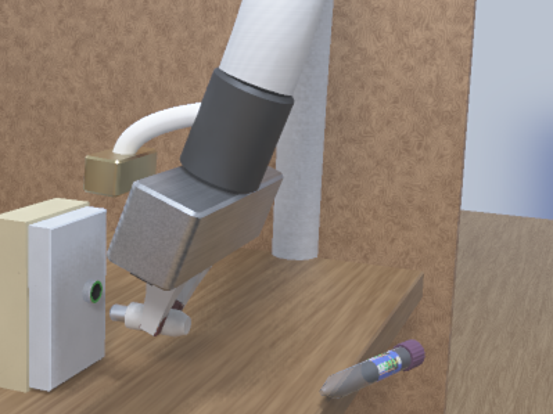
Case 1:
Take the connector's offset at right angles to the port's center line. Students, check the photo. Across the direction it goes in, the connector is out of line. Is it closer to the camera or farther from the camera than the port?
Farther

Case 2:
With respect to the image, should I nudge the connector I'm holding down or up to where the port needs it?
up

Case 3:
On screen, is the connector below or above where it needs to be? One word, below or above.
below
